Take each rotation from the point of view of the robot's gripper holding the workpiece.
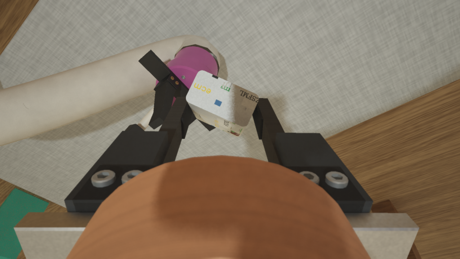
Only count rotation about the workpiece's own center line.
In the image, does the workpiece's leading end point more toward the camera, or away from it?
away
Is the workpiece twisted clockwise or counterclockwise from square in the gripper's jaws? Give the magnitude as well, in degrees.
clockwise, 24°
